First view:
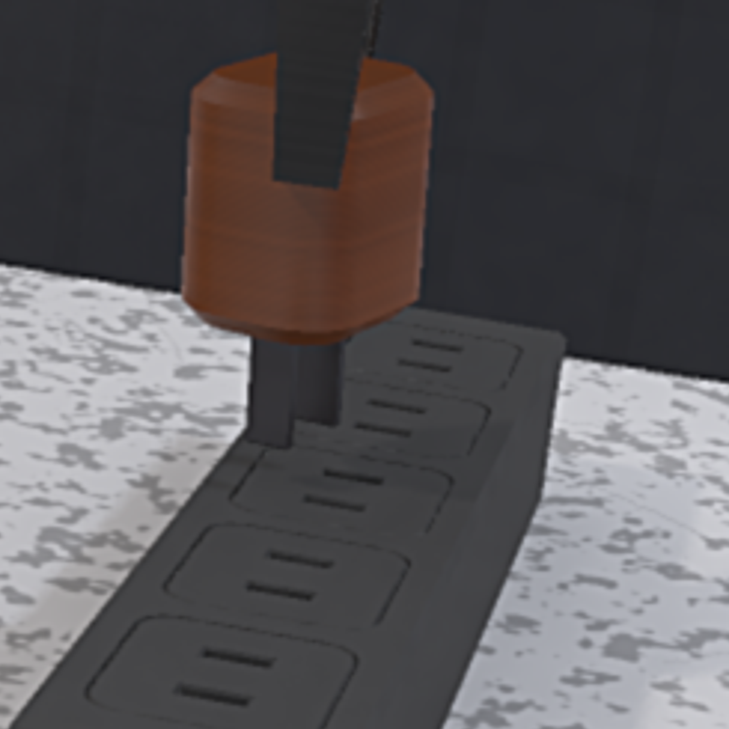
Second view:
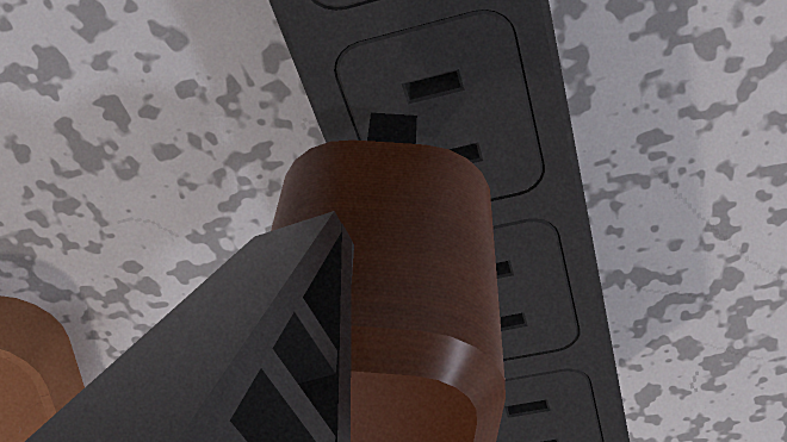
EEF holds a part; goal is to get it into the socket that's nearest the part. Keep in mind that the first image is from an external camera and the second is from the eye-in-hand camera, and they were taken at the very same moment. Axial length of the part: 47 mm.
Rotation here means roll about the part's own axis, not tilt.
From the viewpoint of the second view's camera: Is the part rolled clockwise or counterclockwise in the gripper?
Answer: clockwise
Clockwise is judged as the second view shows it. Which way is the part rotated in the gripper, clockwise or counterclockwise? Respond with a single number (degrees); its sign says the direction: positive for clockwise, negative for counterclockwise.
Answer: 25
